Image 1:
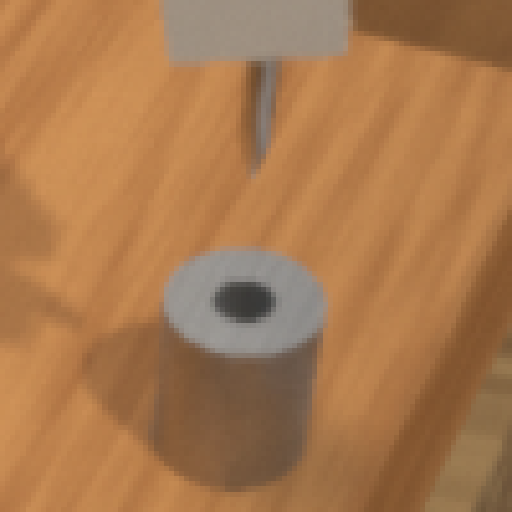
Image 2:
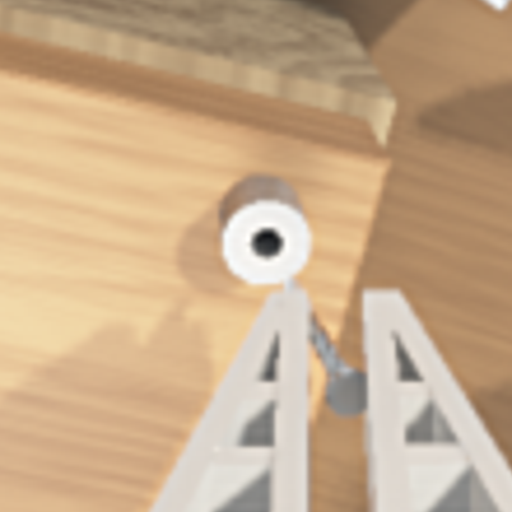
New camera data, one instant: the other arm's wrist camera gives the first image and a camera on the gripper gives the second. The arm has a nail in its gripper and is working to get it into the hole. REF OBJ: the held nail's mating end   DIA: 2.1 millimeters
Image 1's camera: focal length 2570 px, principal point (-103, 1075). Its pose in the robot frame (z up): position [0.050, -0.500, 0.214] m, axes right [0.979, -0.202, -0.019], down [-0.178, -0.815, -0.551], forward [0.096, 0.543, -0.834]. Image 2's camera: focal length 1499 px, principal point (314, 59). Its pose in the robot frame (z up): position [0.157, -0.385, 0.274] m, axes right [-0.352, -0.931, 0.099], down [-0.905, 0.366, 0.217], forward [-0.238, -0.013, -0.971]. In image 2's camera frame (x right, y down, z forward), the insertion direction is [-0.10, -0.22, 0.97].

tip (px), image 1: (250, 178)
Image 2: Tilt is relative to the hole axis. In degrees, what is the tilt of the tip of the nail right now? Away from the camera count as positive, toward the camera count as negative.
-2°
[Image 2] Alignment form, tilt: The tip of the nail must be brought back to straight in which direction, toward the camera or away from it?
The tip must be brought back 2° away from the camera.
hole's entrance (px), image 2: (266, 243)
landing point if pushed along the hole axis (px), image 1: (235, 316)
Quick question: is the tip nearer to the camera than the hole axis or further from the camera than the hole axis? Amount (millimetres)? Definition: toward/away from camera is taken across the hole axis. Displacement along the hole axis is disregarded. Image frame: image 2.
further, 0.8 mm
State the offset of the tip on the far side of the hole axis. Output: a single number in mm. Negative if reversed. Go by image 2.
0.8
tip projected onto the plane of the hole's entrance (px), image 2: (279, 246)
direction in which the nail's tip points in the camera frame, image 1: [0.04, 0.45, 0.89]
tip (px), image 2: (286, 278)
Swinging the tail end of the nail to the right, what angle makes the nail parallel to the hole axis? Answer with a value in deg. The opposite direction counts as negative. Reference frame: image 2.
-6
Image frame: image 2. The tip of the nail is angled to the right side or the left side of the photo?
It is angled to the left side.
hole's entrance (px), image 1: (244, 301)
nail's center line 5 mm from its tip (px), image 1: (257, 113)
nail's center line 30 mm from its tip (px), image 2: (349, 392)
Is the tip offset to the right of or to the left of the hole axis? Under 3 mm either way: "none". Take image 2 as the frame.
none
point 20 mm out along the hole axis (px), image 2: (279, 306)
